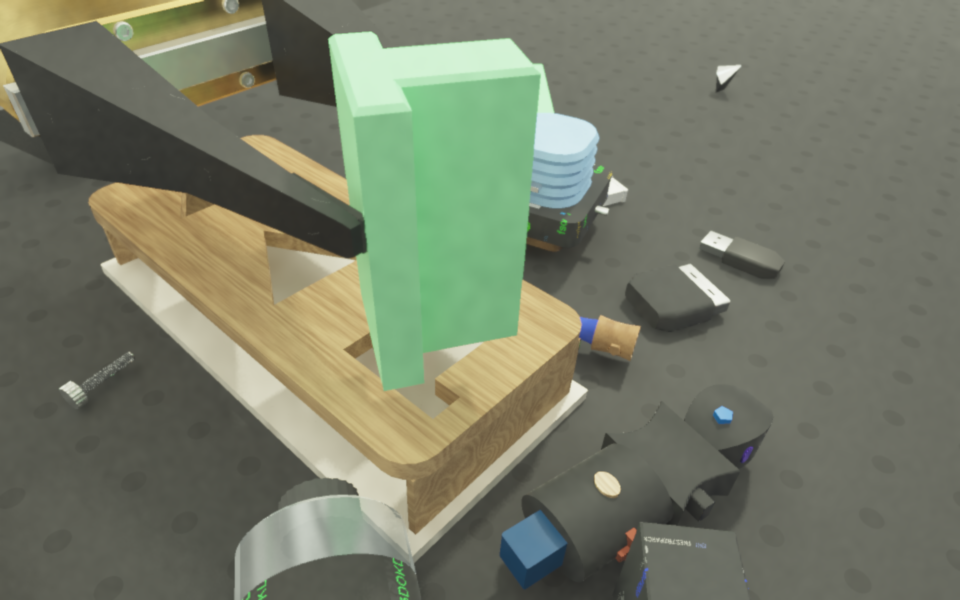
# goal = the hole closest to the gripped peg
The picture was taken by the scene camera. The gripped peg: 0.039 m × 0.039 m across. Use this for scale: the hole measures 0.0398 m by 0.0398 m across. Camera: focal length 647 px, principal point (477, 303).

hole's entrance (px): (433, 348)
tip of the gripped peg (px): (441, 329)
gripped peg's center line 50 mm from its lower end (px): (438, 171)
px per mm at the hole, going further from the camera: 2.2
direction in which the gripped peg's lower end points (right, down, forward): [-0.02, 0.75, 0.66]
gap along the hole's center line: 20 mm
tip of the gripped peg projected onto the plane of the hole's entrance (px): (440, 378)
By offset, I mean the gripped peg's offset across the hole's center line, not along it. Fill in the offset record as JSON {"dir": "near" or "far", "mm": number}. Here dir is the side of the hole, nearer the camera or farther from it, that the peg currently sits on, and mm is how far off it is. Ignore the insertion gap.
{"dir": "near", "mm": 13}
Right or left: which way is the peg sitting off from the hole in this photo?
right
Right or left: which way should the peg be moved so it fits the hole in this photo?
left
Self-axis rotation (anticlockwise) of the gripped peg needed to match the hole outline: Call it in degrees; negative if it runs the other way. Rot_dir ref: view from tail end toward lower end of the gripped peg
32
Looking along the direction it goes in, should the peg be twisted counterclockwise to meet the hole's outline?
Yes.
